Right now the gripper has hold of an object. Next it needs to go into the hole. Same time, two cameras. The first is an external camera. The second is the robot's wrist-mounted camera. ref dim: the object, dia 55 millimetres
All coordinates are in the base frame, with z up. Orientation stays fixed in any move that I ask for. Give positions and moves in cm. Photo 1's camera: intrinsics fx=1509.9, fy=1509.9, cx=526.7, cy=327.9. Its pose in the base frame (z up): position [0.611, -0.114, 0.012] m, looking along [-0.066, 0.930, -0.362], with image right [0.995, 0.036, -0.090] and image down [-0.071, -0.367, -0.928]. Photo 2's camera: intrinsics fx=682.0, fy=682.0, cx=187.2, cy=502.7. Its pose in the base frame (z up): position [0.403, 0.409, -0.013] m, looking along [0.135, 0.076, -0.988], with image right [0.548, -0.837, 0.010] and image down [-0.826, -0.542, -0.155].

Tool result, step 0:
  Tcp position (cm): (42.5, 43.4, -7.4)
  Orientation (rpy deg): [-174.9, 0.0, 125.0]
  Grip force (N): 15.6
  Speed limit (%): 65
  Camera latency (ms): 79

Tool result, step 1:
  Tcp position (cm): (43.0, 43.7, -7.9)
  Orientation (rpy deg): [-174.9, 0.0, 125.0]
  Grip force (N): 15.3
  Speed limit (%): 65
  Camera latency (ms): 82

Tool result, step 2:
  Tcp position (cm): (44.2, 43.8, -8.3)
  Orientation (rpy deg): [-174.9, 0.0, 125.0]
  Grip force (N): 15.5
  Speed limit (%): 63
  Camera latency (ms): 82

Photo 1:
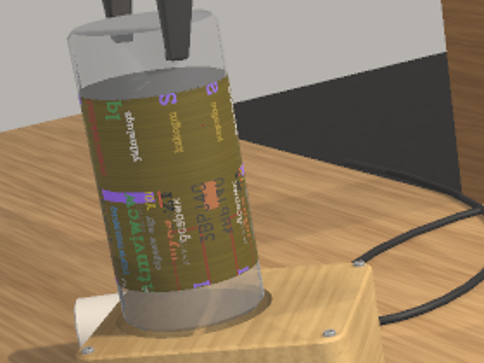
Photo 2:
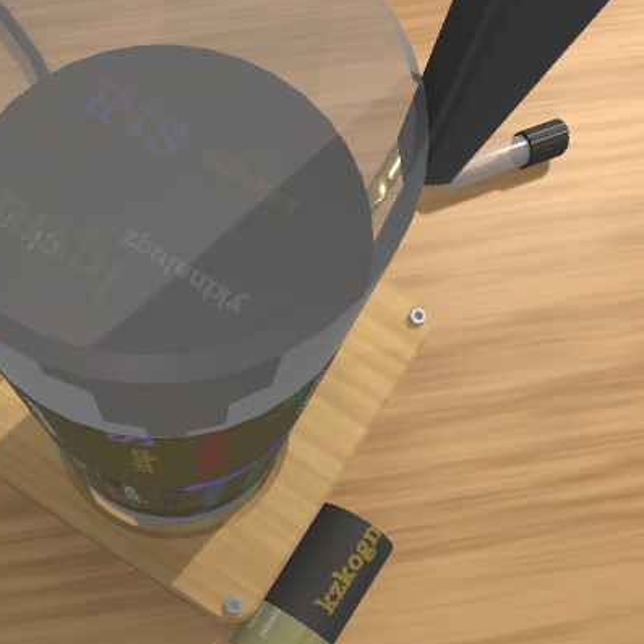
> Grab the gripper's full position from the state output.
(44.2, 43.8, -8.3)
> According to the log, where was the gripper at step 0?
(42.5, 43.4, -7.4)
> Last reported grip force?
15.5 N
